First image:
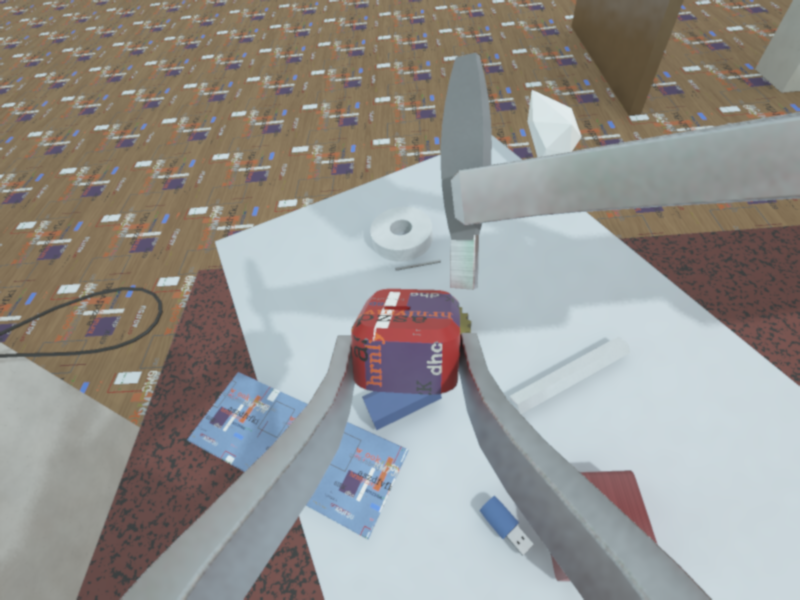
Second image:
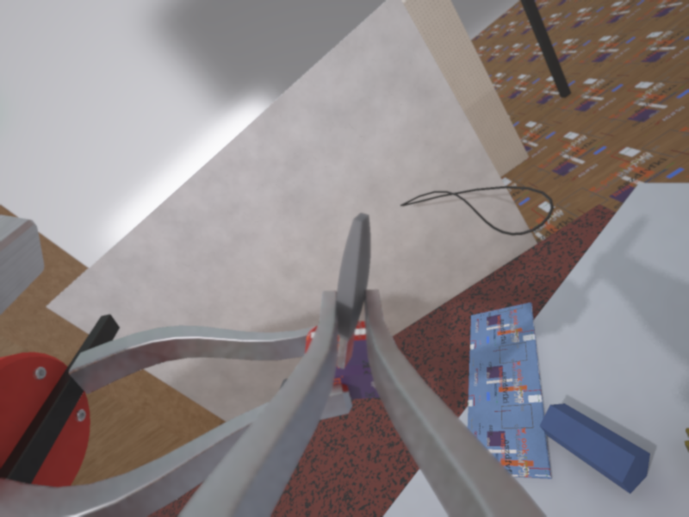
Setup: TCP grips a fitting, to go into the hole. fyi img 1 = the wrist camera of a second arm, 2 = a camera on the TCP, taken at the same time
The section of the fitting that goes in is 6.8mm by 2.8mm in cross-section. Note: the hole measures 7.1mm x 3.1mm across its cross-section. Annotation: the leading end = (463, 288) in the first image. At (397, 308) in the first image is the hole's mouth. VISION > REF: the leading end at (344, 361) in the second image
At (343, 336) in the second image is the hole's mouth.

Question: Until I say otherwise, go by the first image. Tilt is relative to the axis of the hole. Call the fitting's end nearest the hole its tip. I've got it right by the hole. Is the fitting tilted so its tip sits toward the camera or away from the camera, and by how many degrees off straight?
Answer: Tip toward the camera, 9.4°
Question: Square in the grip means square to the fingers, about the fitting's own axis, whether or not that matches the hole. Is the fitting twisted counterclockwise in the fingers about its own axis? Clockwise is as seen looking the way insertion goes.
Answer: no
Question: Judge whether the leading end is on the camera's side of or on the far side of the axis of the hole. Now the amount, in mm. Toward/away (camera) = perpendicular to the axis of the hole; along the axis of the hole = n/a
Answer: camera's side, 1 mm
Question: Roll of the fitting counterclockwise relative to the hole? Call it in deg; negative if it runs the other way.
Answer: -26.2
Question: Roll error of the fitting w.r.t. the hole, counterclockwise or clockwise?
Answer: clockwise
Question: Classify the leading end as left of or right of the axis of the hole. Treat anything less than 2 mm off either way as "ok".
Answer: right
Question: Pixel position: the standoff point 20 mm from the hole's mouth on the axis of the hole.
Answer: (396, 232)
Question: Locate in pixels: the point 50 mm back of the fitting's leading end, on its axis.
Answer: (467, 75)
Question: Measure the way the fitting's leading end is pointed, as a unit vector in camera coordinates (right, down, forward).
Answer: [0.01, 0.98, 0.18]
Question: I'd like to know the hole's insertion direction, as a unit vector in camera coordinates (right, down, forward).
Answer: [0.01, 0.94, 0.34]
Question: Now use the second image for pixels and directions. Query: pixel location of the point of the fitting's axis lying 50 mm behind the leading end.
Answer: (359, 230)
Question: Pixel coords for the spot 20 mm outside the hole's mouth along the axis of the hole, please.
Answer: (339, 296)
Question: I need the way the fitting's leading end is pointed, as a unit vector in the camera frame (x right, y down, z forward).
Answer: [-0.08, 0.85, 0.52]
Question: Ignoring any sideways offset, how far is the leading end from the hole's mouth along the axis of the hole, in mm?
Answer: 6 mm
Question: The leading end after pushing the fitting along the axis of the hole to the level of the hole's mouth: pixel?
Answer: (345, 372)
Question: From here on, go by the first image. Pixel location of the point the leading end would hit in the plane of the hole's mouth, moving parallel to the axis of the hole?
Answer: (462, 309)
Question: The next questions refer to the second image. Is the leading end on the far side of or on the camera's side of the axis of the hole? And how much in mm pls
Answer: camera's side, 17 mm
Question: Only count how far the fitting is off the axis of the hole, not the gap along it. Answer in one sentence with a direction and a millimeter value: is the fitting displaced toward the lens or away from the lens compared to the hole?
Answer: It is displaced 17 mm toward the lens.
